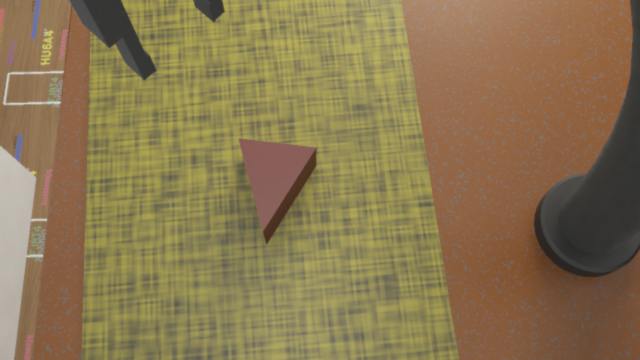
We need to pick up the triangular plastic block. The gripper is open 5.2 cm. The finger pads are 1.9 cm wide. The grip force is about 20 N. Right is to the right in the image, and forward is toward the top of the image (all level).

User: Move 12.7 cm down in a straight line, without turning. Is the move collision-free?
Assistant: Yes
